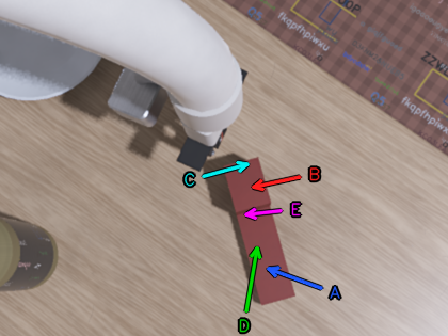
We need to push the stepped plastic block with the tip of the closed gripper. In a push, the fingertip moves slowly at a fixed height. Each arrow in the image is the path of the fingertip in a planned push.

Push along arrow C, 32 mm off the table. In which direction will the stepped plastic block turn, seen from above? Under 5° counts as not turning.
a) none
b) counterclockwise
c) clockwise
c
